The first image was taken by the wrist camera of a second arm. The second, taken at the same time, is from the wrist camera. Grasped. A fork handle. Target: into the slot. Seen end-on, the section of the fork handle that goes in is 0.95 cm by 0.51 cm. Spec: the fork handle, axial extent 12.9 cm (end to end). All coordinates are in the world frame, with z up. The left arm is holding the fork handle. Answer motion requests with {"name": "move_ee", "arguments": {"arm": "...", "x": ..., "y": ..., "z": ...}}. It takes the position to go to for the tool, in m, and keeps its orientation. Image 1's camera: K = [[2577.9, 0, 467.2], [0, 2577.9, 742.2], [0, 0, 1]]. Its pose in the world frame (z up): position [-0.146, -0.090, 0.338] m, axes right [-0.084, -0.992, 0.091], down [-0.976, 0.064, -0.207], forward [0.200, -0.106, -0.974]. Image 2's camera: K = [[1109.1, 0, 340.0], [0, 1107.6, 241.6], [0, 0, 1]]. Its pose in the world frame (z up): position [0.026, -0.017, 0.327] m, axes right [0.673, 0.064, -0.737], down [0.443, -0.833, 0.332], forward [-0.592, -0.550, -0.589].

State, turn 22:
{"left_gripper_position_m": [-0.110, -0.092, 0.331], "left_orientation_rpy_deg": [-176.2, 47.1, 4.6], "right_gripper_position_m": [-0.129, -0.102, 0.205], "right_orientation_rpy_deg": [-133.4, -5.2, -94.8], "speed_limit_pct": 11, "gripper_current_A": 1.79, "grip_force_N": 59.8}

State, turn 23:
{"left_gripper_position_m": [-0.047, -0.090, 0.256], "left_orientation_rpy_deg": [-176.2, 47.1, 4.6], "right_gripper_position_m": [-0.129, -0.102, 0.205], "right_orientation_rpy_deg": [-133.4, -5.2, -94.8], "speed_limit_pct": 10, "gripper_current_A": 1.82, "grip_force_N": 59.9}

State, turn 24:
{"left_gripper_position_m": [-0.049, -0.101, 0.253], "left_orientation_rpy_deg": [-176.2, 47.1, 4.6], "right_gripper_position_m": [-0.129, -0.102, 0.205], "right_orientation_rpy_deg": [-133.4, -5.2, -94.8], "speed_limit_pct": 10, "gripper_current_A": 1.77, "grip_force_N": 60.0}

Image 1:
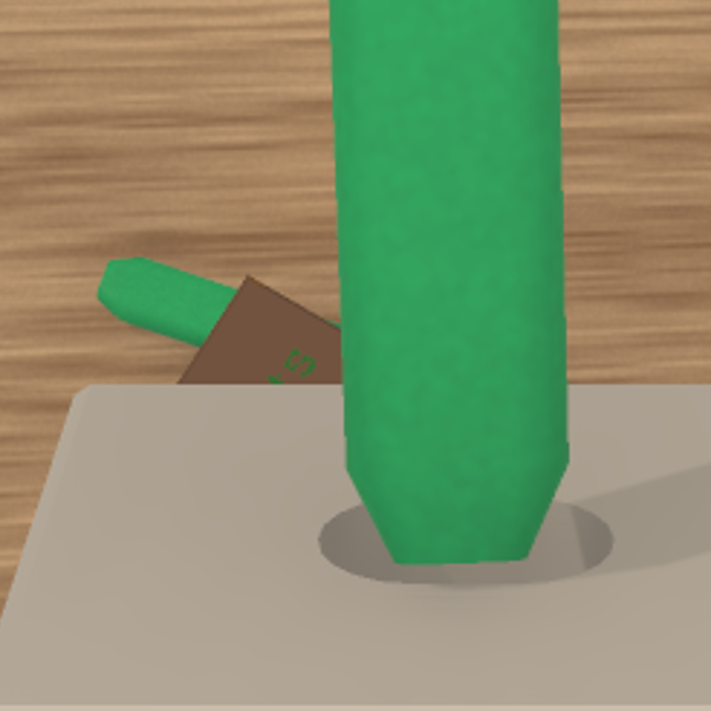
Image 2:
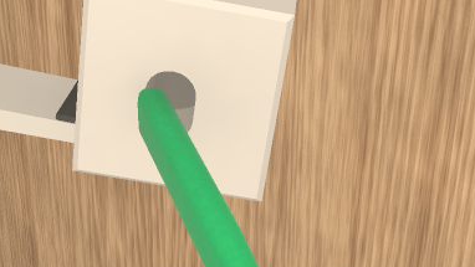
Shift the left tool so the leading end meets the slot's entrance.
{"name": "move_ee", "arguments": {"arm": "left", "x": -0.047, "y": -0.102, "z": 0.250}}
